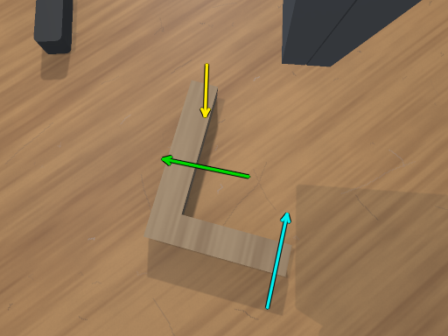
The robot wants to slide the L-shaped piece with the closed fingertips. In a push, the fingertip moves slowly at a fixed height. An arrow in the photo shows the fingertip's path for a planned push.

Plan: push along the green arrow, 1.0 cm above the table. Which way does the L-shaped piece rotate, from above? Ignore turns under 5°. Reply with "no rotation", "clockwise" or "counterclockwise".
counterclockwise
